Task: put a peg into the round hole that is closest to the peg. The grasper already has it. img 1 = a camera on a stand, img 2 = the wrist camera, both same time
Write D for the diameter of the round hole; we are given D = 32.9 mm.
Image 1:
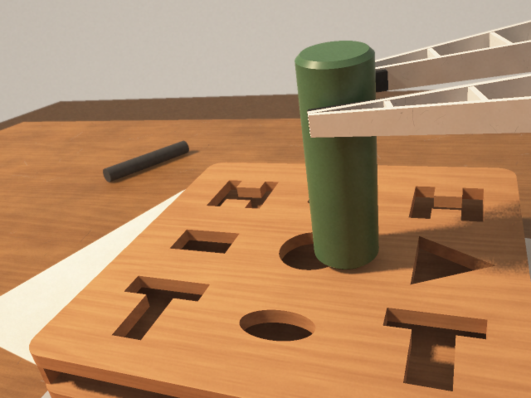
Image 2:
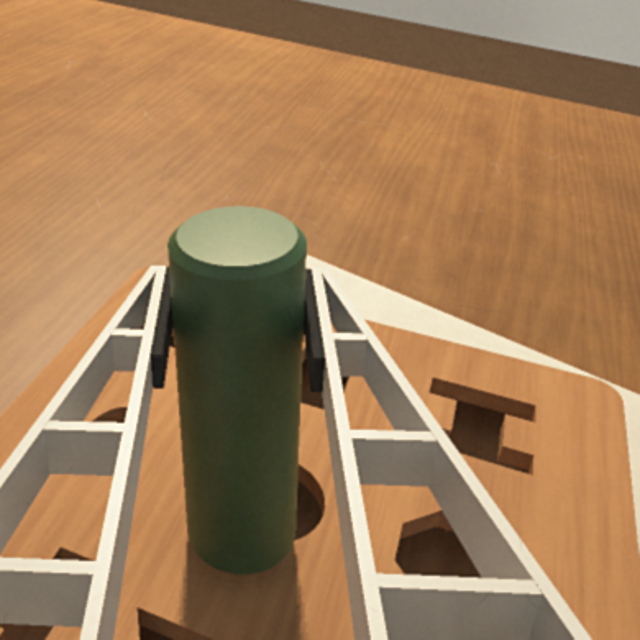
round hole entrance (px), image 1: [312, 250]
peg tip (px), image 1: [346, 251]
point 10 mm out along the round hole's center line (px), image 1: [310, 232]
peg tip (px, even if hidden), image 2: [241, 531]
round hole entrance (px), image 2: [268, 495]
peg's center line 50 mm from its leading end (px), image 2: [239, 392]
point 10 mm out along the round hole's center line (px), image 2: [271, 471]
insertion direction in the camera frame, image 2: [-0.02, 0.86, 0.51]
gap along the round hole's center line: 2.5 mm
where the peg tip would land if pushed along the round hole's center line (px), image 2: [240, 537]
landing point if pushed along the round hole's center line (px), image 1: [346, 256]

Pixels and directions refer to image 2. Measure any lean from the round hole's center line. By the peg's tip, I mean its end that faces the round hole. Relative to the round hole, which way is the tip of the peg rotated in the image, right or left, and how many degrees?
Right, 4.2 degrees

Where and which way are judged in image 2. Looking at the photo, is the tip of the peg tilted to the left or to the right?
To the right.

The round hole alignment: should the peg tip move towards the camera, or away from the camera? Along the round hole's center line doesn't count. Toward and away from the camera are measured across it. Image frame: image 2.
away

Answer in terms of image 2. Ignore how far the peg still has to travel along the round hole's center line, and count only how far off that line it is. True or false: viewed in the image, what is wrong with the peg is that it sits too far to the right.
False

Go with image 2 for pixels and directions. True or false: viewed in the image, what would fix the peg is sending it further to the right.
True
